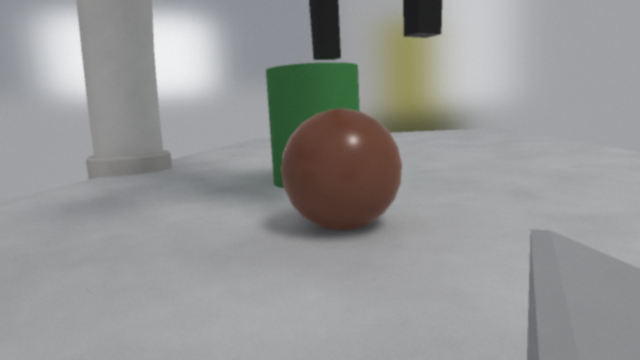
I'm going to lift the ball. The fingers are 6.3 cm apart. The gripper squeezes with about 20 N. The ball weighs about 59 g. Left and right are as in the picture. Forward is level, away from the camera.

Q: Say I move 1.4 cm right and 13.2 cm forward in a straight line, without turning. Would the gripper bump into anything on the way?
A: Yes.
